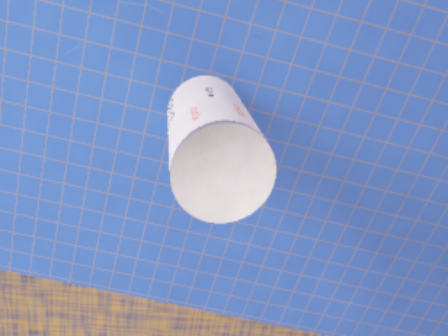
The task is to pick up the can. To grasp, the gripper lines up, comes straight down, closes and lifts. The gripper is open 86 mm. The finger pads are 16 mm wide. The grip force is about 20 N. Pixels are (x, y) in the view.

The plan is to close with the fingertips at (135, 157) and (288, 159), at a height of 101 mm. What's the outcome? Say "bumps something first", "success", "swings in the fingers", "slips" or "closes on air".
success
